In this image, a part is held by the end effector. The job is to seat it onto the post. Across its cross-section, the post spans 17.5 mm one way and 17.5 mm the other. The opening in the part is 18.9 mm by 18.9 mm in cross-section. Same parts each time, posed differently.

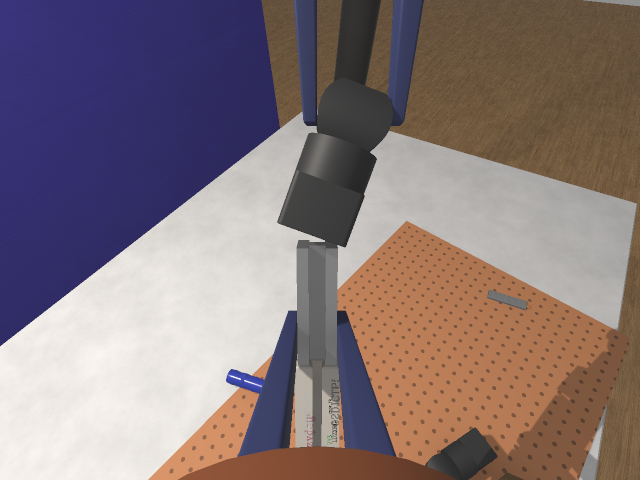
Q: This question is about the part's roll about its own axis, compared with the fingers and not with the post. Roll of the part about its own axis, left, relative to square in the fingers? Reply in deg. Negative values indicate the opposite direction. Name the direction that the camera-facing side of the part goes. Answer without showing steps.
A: -1

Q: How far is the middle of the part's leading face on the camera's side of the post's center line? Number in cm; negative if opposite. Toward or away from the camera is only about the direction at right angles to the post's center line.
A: +0.79

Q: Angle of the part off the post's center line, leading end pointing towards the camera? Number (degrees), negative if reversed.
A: +7

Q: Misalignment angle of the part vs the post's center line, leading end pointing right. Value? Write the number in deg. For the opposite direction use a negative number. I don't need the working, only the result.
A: -20

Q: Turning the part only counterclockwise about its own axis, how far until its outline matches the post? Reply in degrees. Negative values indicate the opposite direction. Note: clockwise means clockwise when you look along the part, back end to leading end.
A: 0

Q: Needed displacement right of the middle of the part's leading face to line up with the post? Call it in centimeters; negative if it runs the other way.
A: +0.25

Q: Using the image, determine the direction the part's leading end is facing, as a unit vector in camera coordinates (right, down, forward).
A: [-0.34, 0.94, 0.08]

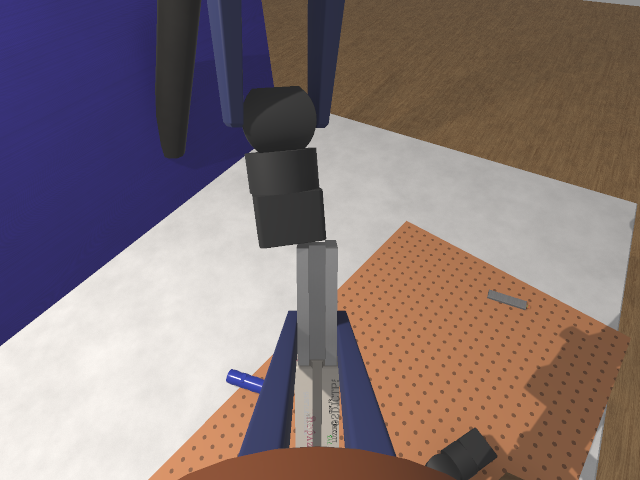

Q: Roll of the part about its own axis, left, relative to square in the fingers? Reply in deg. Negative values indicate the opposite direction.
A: +17

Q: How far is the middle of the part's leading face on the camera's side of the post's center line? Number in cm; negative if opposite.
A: -0.30

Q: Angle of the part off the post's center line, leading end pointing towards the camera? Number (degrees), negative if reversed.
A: -4

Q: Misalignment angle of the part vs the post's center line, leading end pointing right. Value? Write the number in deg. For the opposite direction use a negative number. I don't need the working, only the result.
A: +5

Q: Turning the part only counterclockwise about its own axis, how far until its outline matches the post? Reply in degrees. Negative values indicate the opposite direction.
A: -11

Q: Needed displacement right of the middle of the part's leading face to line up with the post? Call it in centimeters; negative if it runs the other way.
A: +1.21

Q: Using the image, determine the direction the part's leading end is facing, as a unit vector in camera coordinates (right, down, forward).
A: [0.08, 0.95, 0.29]

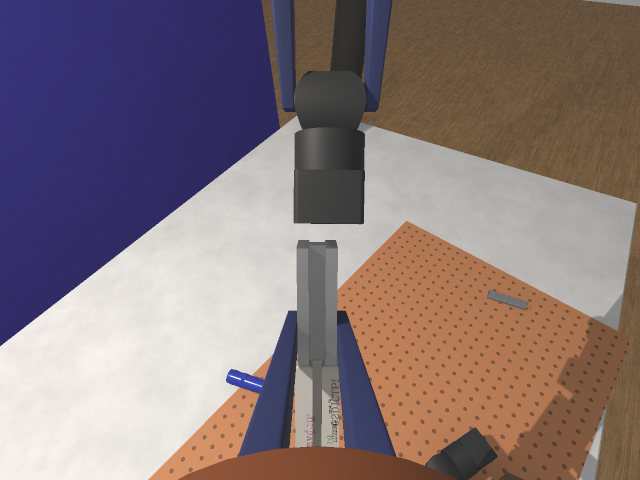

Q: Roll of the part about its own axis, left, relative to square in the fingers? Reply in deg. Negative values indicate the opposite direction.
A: +2

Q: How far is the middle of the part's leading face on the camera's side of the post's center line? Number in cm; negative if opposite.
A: +0.09

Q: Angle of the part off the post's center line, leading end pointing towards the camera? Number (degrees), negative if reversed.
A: +7

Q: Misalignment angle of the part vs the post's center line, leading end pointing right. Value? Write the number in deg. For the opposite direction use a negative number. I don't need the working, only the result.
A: 0

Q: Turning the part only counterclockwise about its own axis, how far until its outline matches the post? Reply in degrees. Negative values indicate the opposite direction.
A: +2

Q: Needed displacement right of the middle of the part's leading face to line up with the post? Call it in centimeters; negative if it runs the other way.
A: -0.50

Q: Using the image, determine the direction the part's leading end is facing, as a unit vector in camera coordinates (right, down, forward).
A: [-0.01, 1.00, 0.09]

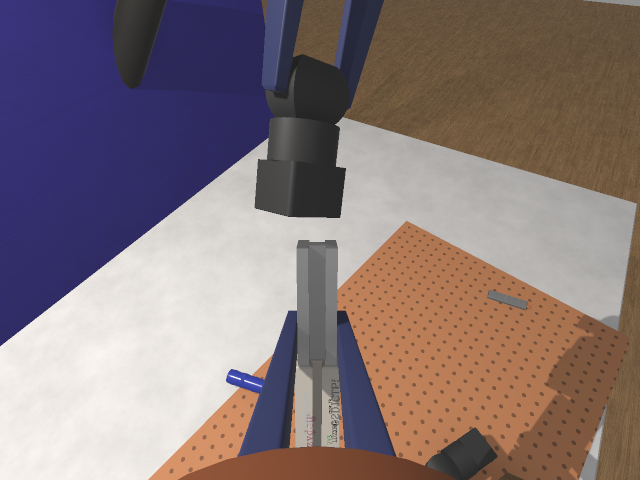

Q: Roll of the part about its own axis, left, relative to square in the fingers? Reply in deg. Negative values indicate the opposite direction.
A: 0

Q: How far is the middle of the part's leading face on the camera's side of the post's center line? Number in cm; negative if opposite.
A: -0.10

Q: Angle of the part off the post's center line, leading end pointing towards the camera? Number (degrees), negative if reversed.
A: +2

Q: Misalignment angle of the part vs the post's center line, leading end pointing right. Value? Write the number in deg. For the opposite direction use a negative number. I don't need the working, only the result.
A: -6

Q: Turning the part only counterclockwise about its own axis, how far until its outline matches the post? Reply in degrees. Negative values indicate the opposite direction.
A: -39

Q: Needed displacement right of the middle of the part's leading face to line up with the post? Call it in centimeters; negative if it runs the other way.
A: +0.88

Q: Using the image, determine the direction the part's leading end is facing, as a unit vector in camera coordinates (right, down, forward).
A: [-0.10, 0.98, 0.17]

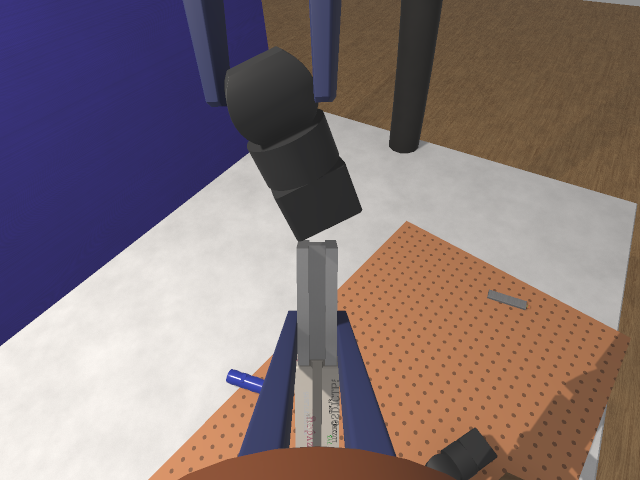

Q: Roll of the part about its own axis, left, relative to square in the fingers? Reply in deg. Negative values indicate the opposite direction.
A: -28

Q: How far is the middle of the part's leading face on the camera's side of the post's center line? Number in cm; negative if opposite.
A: +0.62

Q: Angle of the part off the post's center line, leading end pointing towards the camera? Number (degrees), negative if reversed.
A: -27

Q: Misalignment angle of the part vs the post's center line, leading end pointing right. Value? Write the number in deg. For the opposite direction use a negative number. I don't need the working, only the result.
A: +21

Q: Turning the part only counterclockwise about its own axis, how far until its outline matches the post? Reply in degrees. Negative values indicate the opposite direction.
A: -10

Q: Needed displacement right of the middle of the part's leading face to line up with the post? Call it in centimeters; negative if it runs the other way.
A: -0.19

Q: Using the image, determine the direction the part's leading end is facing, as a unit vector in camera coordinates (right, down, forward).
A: [0.36, 0.72, 0.59]

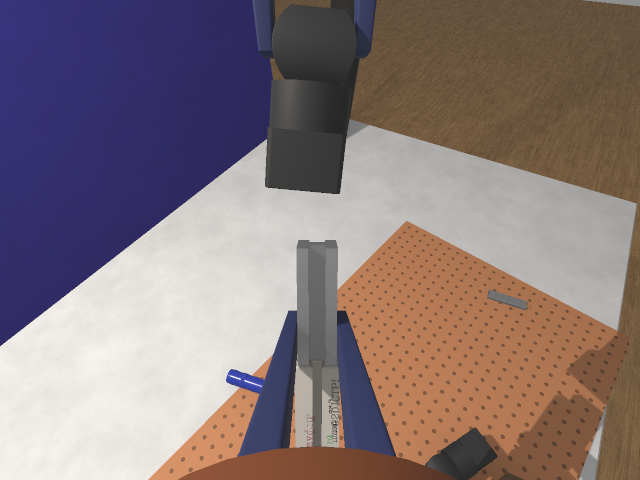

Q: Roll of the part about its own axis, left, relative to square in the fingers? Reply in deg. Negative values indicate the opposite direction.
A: 0

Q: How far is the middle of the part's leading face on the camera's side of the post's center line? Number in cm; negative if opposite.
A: +0.81

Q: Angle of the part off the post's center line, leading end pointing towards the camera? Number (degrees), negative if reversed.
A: -6

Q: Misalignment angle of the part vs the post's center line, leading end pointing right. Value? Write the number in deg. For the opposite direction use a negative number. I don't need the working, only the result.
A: -5

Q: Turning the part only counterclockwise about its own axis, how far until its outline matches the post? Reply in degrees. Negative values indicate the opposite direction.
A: 0

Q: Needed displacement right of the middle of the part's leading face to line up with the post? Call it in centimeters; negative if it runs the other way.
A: +0.56

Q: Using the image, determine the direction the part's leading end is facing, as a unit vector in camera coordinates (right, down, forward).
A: [-0.09, 0.95, 0.31]

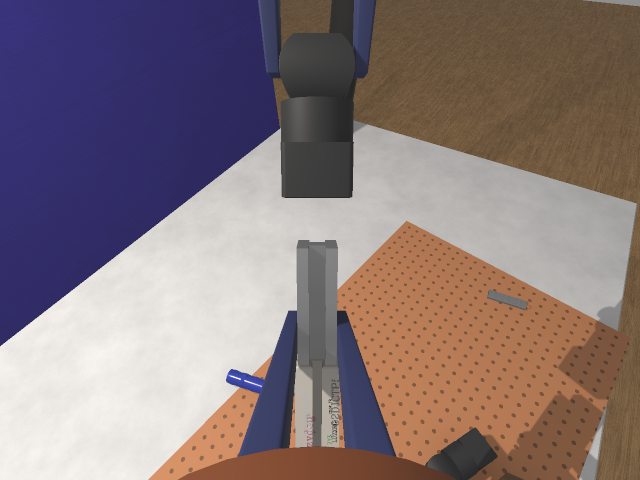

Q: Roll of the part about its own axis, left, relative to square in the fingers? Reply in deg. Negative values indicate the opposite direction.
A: 0

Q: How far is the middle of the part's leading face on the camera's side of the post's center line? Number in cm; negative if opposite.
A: 0.00

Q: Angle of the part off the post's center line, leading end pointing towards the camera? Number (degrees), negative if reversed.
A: 0

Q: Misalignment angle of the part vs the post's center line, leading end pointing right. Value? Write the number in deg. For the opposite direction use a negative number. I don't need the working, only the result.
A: 0

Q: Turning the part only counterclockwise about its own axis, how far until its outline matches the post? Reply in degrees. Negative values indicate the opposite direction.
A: 0

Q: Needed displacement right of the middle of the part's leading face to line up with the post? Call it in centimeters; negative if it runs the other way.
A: 0.00

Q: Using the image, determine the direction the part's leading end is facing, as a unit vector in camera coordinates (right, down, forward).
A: [0.00, 0.98, 0.21]

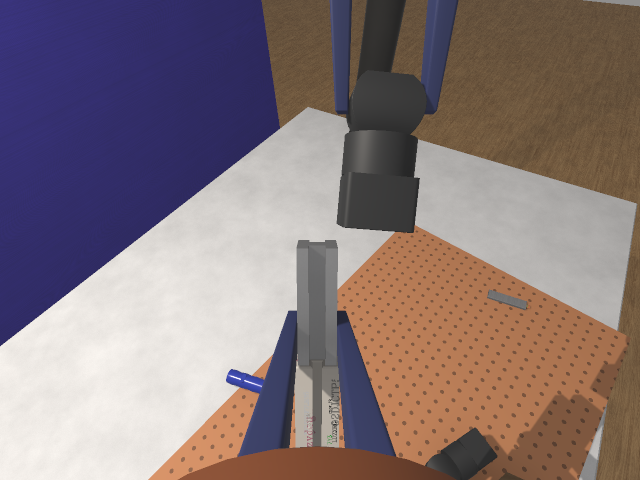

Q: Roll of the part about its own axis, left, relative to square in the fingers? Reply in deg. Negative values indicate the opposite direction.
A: -5

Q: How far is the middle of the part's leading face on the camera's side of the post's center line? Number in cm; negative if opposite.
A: +0.39

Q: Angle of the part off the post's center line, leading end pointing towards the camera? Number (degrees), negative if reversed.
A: +7

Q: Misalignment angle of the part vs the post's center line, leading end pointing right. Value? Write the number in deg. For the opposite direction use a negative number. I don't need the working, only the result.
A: -4

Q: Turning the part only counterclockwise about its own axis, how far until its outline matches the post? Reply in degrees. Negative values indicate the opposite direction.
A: -2

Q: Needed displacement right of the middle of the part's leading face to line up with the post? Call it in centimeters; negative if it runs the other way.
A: -2.36

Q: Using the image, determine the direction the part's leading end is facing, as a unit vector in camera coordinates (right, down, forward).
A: [-0.08, 0.99, 0.10]
